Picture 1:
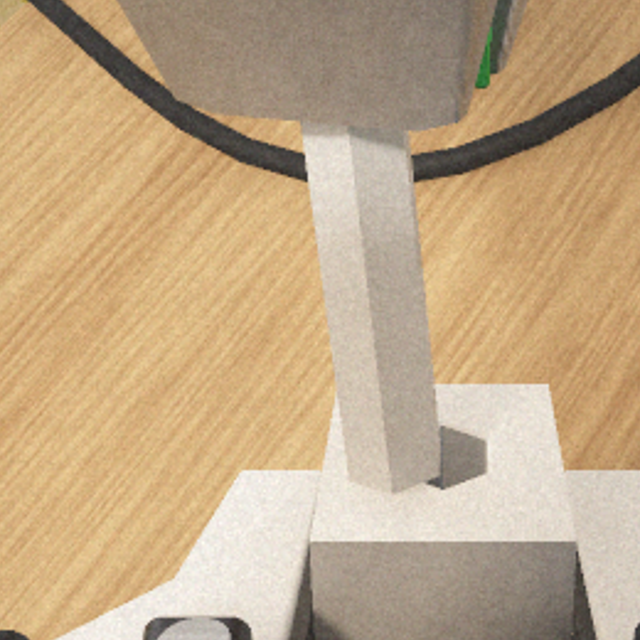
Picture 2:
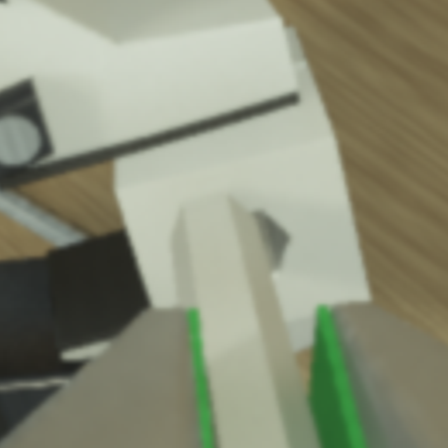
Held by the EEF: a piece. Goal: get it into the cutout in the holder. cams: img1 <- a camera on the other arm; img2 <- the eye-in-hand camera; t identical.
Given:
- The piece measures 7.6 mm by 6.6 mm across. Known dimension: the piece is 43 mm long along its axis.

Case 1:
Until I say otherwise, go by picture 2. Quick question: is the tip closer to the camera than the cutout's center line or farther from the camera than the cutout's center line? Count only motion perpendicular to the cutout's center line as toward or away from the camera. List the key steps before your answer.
Picture 2: tip at (212, 228), cutout at (247, 248)
Picture 1: tip at (395, 462), cutout at (443, 453)
Let g be the gap along the axis, d the offset away from picture 2's camera, and s the offset to the right in picture 2
s ≈ -2.7 mm
In picture 2 it looks -2.3 mm out along the axis: 0.54 g + 0.84 d + 0.02 s = -2.3
In picture 1 it looks -0.7 mm out along the axis: 0.8 g - 0.06 d + 0.59 s = -0.7
Solving: g = 0.9 mm, d = -3.2 mm
=> Closer

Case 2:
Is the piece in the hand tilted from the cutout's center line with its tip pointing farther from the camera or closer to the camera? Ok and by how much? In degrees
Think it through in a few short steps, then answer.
If it were straight, the piece would be seen about 31° from end-on
It's seen about 26° from end-on
Its back end leans 31 - 26 = 5° closer to the camera, so its tip points farther from the camera
=> 5° farther

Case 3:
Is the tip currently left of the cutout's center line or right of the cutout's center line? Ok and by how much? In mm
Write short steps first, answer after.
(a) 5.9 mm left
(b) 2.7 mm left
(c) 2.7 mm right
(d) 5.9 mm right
Tip at (212, 228), cutout at (247, 248)
Gap along the axis ≈ 0.9 mm
Pushed straight in, it lands at (211, 223)
Its miss has a component of 31.4 px left
Scale that way ≈ 11.5 px/mm
Offset = 31.4 / 11.5 = 2.7 mm
=> b

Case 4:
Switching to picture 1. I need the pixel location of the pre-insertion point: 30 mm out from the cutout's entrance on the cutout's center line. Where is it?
(443, 72)

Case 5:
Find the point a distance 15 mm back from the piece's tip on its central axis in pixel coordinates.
(373, 276)

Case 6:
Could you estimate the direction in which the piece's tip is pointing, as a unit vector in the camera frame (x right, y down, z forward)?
[0.09, 0.95, 0.29]

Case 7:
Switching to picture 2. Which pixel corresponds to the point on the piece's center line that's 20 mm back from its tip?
(236, 348)

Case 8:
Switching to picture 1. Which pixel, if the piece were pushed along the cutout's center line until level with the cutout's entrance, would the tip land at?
(396, 473)

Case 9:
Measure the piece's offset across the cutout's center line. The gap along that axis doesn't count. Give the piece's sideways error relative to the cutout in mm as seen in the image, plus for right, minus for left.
-3.5 mm

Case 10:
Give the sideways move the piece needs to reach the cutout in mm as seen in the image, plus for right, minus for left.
+3.5 mm
